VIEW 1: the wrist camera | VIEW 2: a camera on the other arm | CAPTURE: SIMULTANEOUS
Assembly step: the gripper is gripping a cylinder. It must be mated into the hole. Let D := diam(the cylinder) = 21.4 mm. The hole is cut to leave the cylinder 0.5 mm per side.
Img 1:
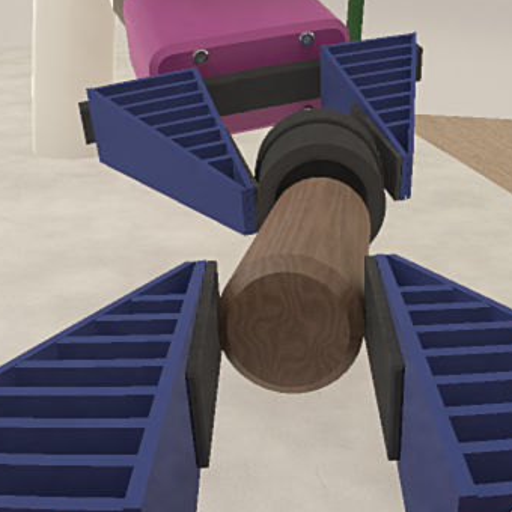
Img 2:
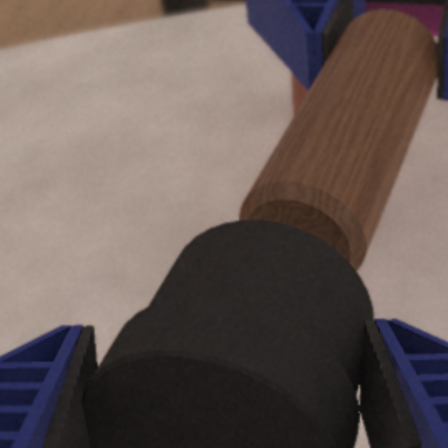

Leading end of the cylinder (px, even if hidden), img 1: [321, 224]
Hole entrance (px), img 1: [321, 206]
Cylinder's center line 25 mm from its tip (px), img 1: [311, 256]
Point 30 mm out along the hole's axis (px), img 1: [325, 258]
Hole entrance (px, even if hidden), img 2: [269, 309]
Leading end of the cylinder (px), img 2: [297, 243]
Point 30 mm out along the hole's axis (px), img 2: [315, 203]
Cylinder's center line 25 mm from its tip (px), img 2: [342, 152]
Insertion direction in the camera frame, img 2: [-0.28, 0.61, -0.74]
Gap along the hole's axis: 15 mm
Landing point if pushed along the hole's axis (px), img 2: [272, 301]
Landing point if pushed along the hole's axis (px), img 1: [319, 200]

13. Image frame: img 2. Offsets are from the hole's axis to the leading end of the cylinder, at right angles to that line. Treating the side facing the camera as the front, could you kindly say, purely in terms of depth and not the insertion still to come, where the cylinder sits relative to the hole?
In front of it

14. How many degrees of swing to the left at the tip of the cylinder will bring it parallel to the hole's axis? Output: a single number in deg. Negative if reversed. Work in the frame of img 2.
-2

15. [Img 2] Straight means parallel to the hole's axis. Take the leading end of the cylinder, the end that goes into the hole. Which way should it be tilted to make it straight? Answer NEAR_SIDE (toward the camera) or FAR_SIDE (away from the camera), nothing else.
NEAR_SIDE

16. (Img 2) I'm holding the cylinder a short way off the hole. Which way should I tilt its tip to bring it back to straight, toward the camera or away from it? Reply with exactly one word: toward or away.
toward

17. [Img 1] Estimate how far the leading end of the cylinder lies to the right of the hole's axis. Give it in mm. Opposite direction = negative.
0
